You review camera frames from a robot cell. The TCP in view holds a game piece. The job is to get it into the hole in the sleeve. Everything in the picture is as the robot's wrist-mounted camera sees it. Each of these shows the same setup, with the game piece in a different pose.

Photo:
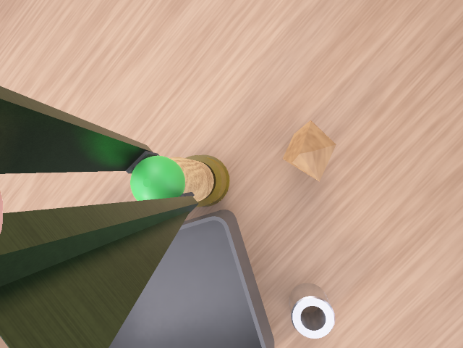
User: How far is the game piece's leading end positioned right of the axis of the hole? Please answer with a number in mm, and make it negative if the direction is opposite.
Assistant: 0
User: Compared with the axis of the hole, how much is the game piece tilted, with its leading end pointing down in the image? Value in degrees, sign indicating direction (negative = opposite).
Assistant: 0
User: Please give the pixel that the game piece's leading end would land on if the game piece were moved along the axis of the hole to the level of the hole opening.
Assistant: (196, 181)
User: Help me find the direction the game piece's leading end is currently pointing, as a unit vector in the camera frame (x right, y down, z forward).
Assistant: [0.15, 0.00, 0.99]

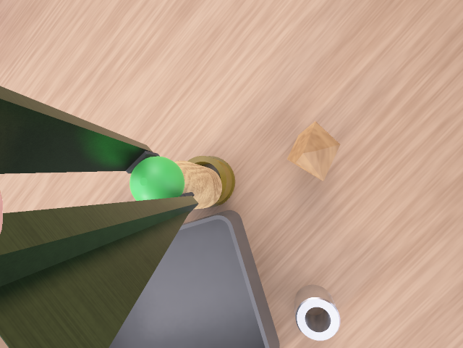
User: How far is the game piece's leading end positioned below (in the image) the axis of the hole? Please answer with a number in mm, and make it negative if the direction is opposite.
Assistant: 4
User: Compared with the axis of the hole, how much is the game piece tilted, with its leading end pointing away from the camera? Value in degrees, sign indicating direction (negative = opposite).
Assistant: -4
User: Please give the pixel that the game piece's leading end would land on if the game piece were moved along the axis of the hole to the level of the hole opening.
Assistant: (206, 187)
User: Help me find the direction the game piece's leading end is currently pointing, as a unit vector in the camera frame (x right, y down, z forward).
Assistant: [0.25, 0.06, 0.97]

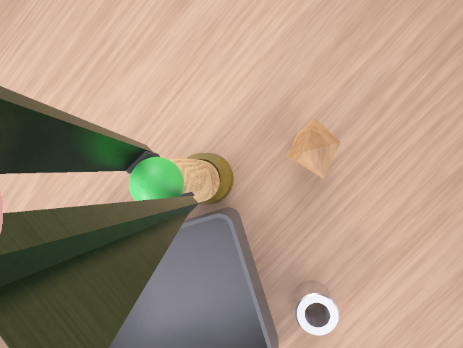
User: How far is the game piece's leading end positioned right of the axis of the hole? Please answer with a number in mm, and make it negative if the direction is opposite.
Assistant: 1
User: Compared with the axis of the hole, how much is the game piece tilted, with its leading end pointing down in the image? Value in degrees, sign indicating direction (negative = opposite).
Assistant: -1
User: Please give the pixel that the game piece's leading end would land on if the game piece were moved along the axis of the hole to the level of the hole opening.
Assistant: (202, 180)
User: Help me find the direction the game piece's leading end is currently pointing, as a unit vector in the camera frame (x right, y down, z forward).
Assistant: [0.22, -0.01, 0.97]

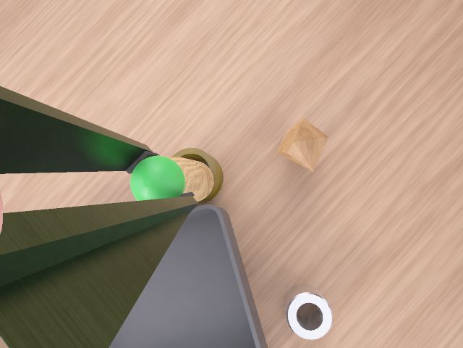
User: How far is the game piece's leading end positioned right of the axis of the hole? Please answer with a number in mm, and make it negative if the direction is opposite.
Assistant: 3
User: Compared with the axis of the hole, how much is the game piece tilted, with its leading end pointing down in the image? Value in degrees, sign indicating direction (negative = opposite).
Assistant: -8
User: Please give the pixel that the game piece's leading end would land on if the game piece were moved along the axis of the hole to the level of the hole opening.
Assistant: (195, 182)
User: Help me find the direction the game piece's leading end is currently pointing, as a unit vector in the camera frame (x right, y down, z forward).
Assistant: [0.15, 0.00, 0.99]

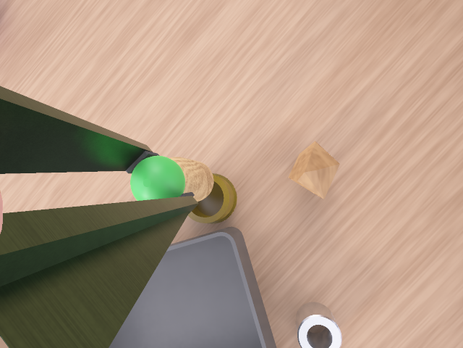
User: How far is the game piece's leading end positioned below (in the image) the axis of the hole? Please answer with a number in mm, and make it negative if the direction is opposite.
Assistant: -10
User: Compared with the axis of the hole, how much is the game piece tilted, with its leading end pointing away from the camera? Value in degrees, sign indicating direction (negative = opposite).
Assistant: 2
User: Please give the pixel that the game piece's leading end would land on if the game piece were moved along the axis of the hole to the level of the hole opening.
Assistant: (200, 182)
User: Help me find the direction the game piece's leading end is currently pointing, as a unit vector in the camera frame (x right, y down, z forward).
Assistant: [0.15, 0.00, 0.99]
